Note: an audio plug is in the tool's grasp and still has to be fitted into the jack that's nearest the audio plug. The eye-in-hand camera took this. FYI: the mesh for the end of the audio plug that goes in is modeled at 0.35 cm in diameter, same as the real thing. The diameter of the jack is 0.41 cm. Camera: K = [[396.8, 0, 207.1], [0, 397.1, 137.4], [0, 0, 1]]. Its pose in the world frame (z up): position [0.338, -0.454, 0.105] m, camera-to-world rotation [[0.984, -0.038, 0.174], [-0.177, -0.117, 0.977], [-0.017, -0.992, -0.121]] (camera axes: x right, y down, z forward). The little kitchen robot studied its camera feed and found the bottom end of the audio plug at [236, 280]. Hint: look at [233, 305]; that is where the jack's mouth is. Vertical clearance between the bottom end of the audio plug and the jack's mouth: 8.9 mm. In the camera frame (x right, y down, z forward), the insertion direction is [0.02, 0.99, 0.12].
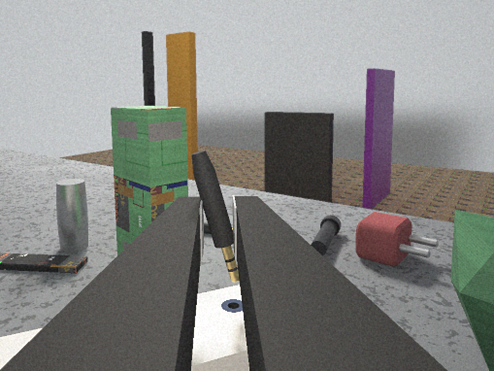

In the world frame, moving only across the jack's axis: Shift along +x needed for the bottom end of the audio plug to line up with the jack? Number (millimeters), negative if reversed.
-1
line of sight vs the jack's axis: 60°
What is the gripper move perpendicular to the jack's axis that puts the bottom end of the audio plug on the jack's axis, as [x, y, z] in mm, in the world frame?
[-1.1, -0.4, 0.0]
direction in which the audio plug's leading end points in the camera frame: [0.28, 0.96, 0.09]
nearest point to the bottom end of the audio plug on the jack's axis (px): [233, 281]
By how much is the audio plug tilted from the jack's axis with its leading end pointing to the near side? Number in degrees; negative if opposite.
1
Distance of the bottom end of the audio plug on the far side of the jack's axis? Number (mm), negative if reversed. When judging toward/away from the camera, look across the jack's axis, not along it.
1
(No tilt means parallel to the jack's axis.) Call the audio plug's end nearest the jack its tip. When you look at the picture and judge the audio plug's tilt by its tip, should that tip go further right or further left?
The tip should go further left.
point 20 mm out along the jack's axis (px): [233, 250]
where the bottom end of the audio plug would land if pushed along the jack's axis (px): [236, 304]
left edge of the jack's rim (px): [227, 305]
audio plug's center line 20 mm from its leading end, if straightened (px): [235, 225]
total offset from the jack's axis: 1 mm
